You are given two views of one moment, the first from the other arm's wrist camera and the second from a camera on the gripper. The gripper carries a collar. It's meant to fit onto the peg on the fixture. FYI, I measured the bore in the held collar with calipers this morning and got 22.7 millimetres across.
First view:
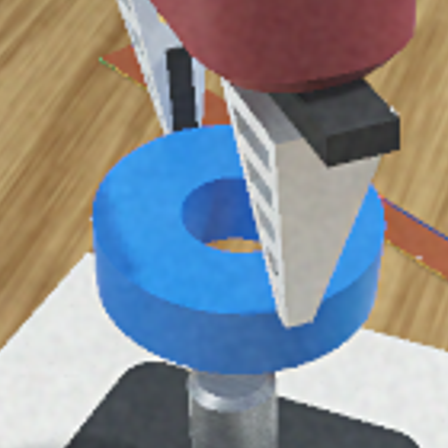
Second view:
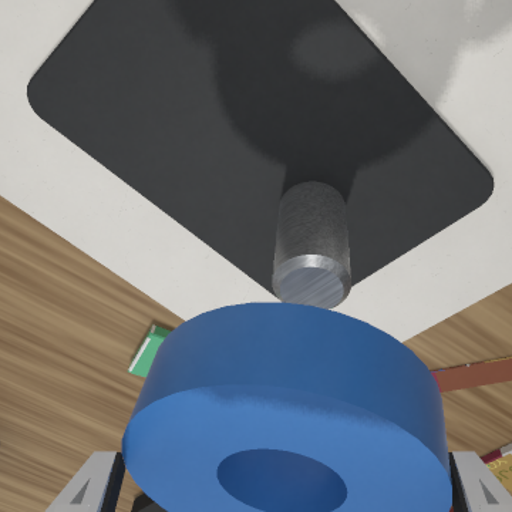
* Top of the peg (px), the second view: [311, 290]
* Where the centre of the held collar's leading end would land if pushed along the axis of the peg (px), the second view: [297, 293]
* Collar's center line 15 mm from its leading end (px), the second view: [281, 479]
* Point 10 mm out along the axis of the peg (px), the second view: [311, 322]
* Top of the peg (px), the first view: [231, 374]
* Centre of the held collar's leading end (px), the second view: [292, 400]
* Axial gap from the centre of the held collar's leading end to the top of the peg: 29 mm
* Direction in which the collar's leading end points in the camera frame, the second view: [0.14, -0.56, 0.82]
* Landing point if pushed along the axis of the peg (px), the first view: [241, 383]

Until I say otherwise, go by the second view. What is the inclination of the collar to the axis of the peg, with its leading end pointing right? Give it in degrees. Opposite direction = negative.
5

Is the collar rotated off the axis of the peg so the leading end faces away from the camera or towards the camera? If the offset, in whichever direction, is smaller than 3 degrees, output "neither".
neither

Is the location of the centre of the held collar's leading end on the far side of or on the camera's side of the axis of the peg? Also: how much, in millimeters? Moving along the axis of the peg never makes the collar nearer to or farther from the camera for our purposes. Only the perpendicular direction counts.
Far side, 1 mm
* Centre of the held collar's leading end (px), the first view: [237, 275]
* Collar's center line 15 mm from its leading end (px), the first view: [239, 217]
